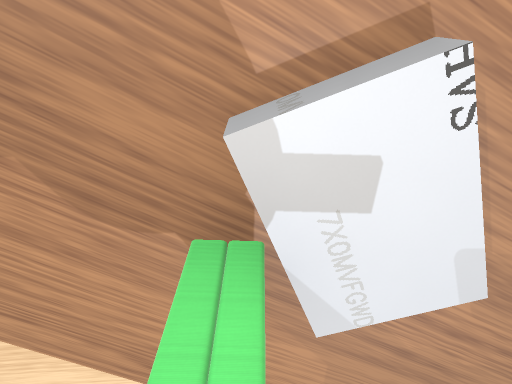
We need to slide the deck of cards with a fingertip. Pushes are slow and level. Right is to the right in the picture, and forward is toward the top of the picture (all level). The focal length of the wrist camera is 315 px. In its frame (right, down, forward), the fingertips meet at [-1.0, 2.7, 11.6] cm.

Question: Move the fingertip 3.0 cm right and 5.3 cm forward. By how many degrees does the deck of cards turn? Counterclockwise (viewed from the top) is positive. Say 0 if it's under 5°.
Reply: -38

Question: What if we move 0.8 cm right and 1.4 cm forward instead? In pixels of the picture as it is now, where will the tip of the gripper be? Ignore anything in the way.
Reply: [249, 234]

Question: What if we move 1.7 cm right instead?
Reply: [275, 265]

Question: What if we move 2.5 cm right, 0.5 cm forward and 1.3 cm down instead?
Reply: [294, 232]

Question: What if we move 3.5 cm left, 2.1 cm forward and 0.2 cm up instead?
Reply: [121, 219]
